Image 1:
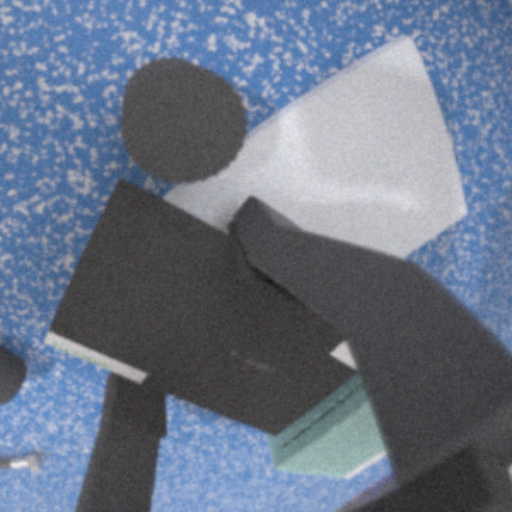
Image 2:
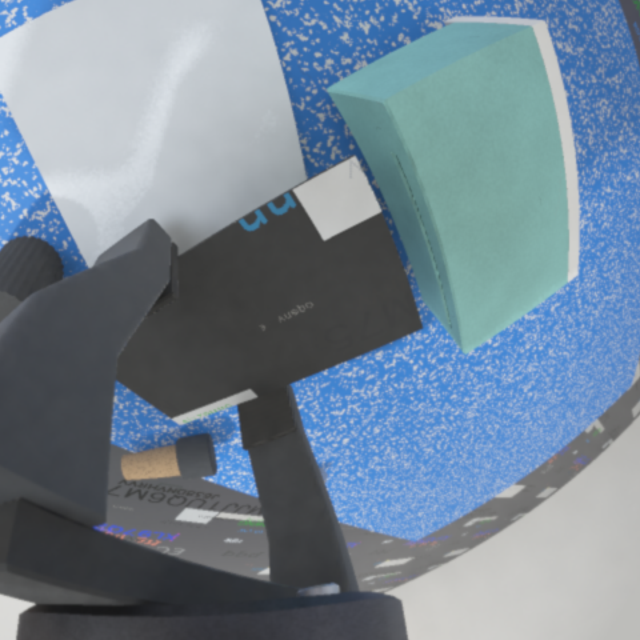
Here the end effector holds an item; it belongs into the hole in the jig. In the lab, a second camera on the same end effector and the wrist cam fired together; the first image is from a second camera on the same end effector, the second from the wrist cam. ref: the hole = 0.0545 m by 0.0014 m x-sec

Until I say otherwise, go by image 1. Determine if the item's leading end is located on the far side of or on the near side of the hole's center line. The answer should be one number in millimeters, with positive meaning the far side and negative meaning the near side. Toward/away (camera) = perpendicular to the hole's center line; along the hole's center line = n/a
-4
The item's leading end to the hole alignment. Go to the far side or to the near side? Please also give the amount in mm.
Far side, 4 mm
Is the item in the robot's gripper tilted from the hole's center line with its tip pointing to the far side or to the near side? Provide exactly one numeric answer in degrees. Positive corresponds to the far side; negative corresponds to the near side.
-6
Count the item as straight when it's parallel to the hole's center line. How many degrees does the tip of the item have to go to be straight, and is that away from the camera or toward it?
6°, away from the camera
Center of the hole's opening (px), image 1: (332, 407)
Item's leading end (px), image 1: (329, 394)
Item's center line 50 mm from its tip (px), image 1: (200, 331)
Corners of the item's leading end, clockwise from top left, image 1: (278, 432), (388, 344), (389, 346), (278, 434)
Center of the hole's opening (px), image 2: (431, 254)
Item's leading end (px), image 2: (399, 255)
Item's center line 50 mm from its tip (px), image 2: (221, 341)
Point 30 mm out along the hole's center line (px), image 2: (330, 316)
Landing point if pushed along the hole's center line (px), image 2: (427, 238)
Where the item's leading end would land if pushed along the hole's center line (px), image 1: (344, 399)
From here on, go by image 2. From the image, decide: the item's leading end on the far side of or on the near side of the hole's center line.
Near side
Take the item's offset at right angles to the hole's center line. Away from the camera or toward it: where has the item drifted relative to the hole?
Toward it
